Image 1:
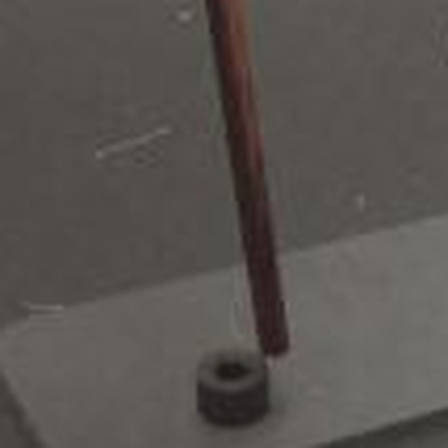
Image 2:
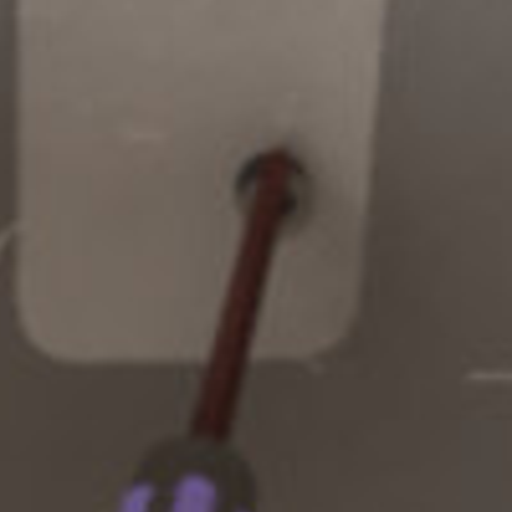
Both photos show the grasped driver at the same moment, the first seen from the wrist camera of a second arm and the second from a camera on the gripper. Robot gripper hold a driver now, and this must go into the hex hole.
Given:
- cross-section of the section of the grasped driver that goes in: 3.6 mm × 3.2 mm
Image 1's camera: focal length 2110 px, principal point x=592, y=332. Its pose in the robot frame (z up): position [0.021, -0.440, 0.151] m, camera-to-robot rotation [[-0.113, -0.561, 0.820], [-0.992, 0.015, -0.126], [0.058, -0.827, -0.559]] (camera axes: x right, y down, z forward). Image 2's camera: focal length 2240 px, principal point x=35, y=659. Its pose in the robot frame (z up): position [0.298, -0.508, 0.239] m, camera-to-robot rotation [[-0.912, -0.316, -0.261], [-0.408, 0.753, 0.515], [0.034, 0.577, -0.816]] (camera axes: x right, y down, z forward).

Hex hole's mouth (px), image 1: x=232, y=369
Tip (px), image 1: x=275, y=353
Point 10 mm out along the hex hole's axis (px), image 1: x=228, y=297
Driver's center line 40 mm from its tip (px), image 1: x=225, y=22
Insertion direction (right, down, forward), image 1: [-0.06, 0.83, 0.56]
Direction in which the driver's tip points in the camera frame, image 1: [0.08, 0.91, 0.40]
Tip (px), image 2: x=278, y=160
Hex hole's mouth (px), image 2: x=277, y=205
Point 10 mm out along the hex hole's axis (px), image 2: x=288, y=244
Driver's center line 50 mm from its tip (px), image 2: x=222, y=383
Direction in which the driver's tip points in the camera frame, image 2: [0.19, -0.59, 0.79]
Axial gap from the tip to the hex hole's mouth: 0.5 mm
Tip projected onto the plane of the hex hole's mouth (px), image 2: x=278, y=158
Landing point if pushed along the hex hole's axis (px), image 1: x=275, y=356

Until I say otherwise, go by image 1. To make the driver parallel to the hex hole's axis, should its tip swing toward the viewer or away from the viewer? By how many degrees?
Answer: Away, 12°

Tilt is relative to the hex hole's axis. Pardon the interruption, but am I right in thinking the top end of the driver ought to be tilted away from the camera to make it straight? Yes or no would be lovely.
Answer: No

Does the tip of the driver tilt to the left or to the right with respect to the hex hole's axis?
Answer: Right

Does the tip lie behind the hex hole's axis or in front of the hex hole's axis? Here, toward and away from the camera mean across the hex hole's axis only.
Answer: Behind

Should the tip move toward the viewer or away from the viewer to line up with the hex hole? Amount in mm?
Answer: Toward, 2.3 mm

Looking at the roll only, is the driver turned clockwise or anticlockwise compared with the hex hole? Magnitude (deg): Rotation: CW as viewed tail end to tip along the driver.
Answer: Can't tell exactly from this view: probably between 10° clockwise and 28° anticlockwise. A closer look or another angle would help.
